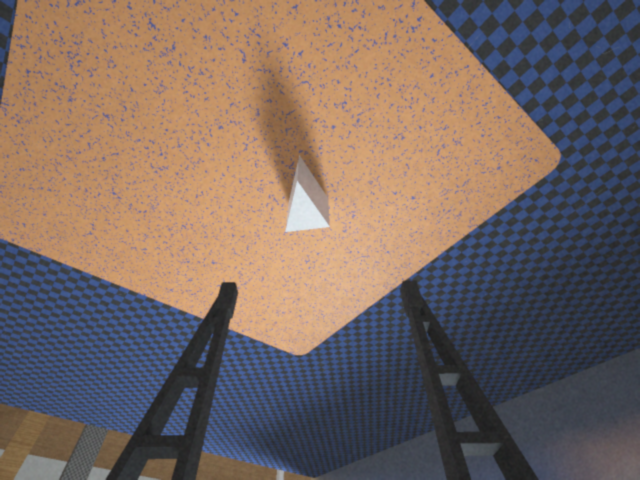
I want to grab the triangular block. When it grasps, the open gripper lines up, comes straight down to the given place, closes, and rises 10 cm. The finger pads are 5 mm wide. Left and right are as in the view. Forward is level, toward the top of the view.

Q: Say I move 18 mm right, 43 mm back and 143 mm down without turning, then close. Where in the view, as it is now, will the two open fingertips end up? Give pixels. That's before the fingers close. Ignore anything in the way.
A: (295, 195) and (382, 194)

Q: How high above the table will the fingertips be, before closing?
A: 7 mm

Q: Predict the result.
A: A finger hits the triangular block on the way in.

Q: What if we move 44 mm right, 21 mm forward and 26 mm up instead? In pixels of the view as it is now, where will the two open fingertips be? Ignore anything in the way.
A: (338, 302) and (546, 300)

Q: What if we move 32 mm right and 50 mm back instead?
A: (309, 347) and (444, 346)

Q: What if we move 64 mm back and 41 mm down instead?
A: (263, 305) and (374, 304)

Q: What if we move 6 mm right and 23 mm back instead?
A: (255, 317) and (404, 316)

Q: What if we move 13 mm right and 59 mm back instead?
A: (276, 357) and (407, 356)

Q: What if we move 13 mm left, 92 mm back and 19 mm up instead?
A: (234, 418) and (361, 416)

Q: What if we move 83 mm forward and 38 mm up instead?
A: (144, 158) and (494, 155)
